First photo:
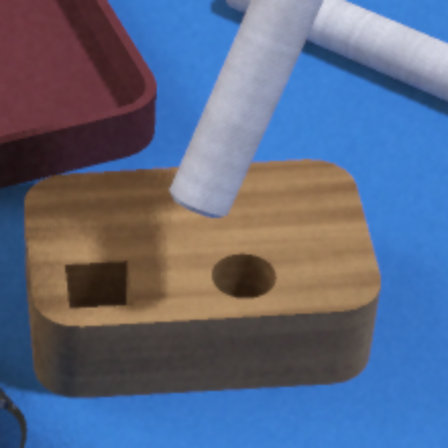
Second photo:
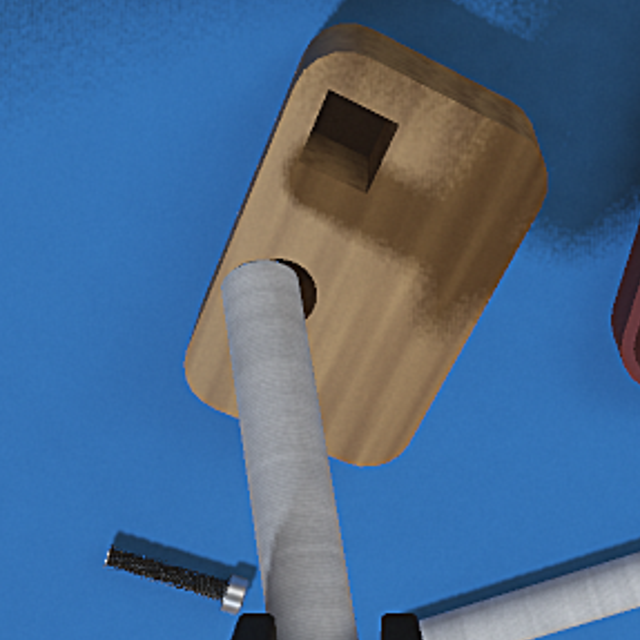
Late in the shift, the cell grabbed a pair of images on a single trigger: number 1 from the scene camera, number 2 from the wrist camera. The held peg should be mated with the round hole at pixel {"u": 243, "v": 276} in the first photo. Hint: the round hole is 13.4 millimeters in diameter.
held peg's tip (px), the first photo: [196, 206]
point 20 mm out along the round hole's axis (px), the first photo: [250, 204]
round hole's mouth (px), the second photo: [281, 293]
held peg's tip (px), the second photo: [259, 280]
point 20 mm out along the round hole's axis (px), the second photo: [272, 340]
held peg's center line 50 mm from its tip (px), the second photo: [302, 564]
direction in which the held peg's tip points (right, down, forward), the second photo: [-0.17, -0.92, 0.35]
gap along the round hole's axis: 26.3 mm
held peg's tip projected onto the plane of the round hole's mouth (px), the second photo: [272, 222]
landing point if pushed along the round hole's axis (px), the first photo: [190, 301]
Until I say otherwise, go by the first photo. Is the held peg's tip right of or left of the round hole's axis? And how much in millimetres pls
left, 10.4 mm
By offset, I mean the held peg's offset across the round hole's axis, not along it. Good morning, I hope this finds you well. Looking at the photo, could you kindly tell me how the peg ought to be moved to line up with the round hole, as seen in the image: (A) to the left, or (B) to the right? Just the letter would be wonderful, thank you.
B
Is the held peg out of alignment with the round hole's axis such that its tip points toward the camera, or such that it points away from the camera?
toward
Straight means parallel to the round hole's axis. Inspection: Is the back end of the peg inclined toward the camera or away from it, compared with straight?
The back end is inclined 28° away from the camera.
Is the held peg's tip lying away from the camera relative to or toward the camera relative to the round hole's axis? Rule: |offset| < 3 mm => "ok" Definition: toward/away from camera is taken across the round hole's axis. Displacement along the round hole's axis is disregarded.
toward
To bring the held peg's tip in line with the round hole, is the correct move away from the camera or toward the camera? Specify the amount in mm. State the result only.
away, 8.5 mm
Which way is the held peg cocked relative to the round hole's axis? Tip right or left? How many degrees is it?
left, 19 degrees
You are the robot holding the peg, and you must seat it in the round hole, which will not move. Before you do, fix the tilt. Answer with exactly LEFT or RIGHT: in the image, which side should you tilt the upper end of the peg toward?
LEFT
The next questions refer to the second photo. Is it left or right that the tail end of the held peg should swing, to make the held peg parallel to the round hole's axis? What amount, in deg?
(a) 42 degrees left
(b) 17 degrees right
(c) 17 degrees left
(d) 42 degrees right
c
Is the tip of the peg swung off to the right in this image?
No.
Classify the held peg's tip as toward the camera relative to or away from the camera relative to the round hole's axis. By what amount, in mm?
toward, 12.8 mm
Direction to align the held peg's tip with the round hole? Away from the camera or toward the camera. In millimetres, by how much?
away, 12.8 mm
